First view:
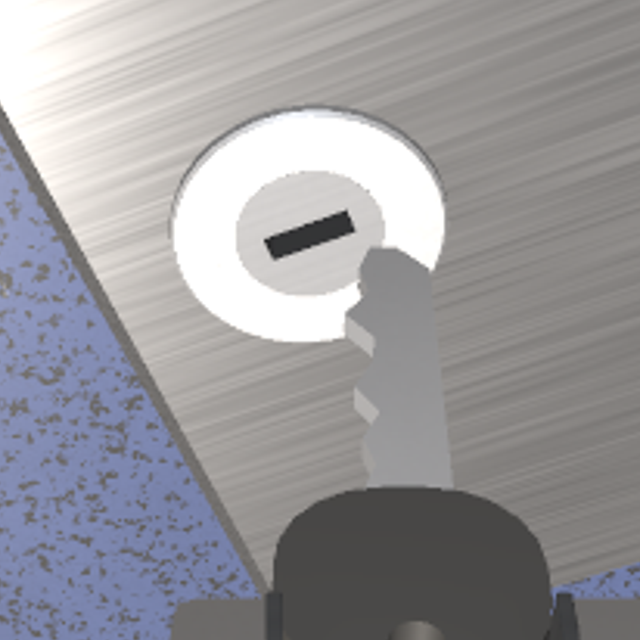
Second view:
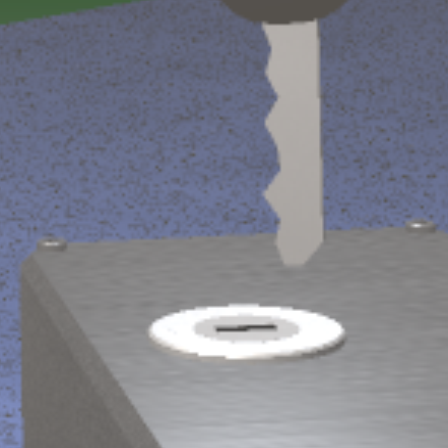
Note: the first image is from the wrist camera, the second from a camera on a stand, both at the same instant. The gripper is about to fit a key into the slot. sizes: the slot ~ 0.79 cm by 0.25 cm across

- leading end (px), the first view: (382, 257)
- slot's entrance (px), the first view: (309, 235)
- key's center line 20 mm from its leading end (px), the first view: (395, 412)
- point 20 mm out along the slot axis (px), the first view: (325, 379)
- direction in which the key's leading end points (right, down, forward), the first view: [0.00, -0.73, 0.69]
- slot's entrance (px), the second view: (246, 328)
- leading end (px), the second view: (294, 263)
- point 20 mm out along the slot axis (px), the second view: (247, 171)
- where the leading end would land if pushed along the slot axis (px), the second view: (293, 324)
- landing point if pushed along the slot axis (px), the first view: (374, 203)
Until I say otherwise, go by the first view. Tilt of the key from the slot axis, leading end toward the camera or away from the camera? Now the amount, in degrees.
0°
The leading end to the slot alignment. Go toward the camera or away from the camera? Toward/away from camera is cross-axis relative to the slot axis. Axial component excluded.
away
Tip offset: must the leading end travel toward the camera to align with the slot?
no
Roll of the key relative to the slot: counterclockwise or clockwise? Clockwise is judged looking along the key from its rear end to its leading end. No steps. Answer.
clockwise
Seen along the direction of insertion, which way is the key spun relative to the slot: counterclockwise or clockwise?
It's spun clockwise.
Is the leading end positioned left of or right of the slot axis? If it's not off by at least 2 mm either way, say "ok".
right
